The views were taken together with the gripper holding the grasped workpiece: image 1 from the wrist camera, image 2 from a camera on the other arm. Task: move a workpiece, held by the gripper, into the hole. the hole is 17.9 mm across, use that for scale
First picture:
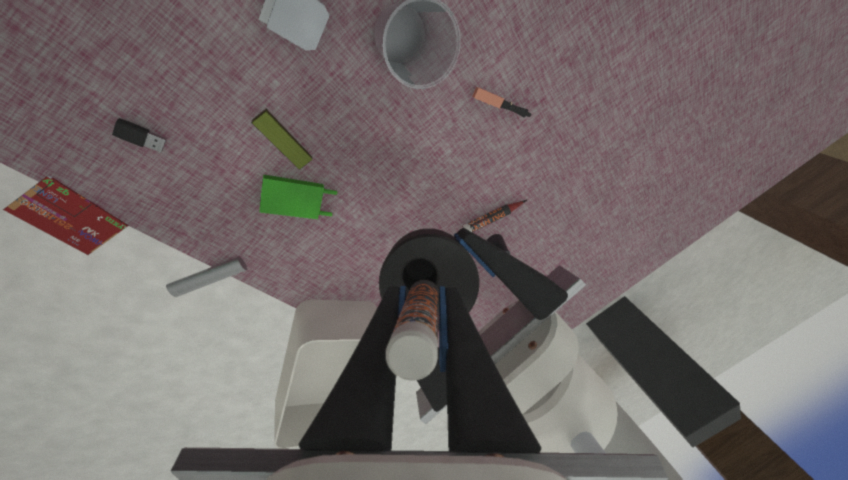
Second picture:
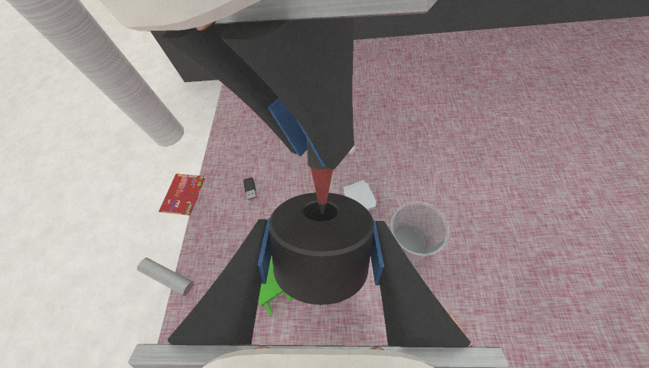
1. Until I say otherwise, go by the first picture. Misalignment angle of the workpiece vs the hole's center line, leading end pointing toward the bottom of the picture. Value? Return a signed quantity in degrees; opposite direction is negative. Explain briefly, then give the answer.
Leading end at [427, 281]
50 mm back along its center line: [420, 310]
If it were straight, that would be at [428, 314]
The difference has a component of 4.0 px toward the top of the picture
At about 2.6 px/mm, that's 4.0 / 2.6 = 1.5 mm
Its tail end leans asin(1.5 / 50) = 2° that way, so its leading end points toward the bottom of the picture
Final answer: +2
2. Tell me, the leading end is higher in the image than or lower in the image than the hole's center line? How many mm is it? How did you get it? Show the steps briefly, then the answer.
Leading end at [427, 281], hole at [419, 276]
Gap along the axis ≈ 0.5 mm
Pushed straight in, it lands at [427, 281]
Its miss has a component of 5.1 px toward the bottom of the picture
Scale that way ≈ 1.9 px/mm
Offset = 5.1 / 1.9 = 2.7 mm
Final answer: Lower, 2.7 mm
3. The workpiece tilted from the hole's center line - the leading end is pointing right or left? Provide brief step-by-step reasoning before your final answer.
Leading end at [427, 281]
50 mm back along its center line: [420, 310]
If it were straight, that would be at [428, 314]
The difference has a component of 7.2 px left
At about 2.69 px/mm, that's 7.2 / 2.69 = 2.7 mm
Its tail end leans asin(2.7 / 50) = 3° that way, so its leading end points right
Final answer: Right
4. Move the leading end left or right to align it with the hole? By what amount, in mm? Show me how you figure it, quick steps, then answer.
Leading end at [427, 281], hole at [419, 276]
Gap along the axis ≈ 0.5 mm
Pushed straight in, it lands at [427, 281]
Its miss has a component of 7.4 px right
Scale that way ≈ 1.94 px/mm
Offset = 7.4 / 1.94 = 3.8 mm
Final answer: Left, 3.8 mm
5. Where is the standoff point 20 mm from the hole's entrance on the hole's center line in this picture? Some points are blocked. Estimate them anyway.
[419, 286]
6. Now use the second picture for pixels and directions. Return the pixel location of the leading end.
[322, 213]
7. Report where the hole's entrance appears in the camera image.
[320, 209]
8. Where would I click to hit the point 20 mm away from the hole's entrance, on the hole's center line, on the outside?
[321, 175]
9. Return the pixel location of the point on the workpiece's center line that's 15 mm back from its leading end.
[322, 187]
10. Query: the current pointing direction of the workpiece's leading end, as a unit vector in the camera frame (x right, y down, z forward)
[0.00, 0.91, 0.42]
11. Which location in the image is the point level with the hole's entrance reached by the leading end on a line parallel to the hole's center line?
[322, 214]
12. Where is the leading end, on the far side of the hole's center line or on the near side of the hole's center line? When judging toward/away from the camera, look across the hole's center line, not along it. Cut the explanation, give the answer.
Near side
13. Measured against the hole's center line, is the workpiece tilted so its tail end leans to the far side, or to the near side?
Far side
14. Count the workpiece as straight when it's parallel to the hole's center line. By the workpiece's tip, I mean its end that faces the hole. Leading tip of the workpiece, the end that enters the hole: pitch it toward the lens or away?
Away
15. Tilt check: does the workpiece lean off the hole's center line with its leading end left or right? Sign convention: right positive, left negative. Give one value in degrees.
+1
